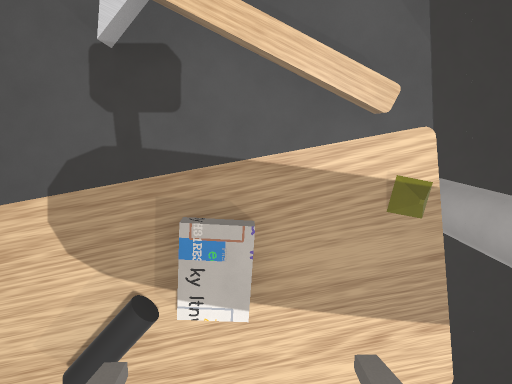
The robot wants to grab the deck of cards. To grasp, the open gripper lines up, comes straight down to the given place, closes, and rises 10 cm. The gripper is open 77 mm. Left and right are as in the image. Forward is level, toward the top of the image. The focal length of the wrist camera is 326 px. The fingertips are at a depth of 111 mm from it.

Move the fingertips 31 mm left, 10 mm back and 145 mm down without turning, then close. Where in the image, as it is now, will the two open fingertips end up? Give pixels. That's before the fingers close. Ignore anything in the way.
[152, 245] and [251, 244]

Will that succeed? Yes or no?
No

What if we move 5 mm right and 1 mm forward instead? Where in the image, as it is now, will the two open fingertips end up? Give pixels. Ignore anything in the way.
[143, 363] and [369, 356]

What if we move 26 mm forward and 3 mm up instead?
[118, 300] and [361, 295]

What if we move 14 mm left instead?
[84, 369] and [313, 362]
